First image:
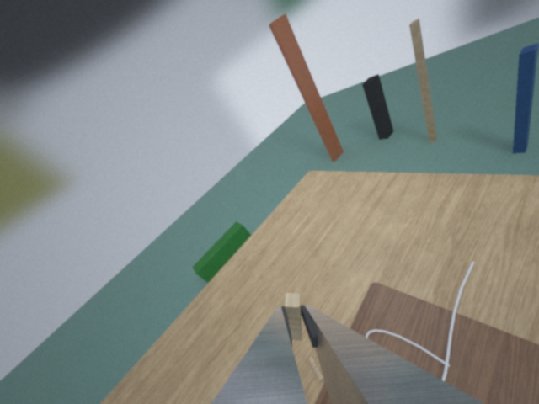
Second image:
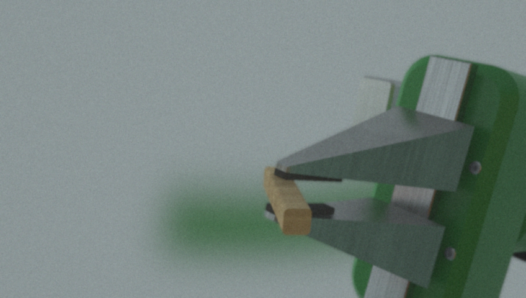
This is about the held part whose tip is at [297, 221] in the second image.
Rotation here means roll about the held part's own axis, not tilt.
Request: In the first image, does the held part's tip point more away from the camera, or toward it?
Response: Away
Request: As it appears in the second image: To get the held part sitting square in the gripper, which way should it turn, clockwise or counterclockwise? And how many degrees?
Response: Clockwise, 10.8 deg
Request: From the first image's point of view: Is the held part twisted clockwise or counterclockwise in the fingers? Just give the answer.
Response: Clockwise
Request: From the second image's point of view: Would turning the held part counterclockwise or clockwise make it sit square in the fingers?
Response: Clockwise
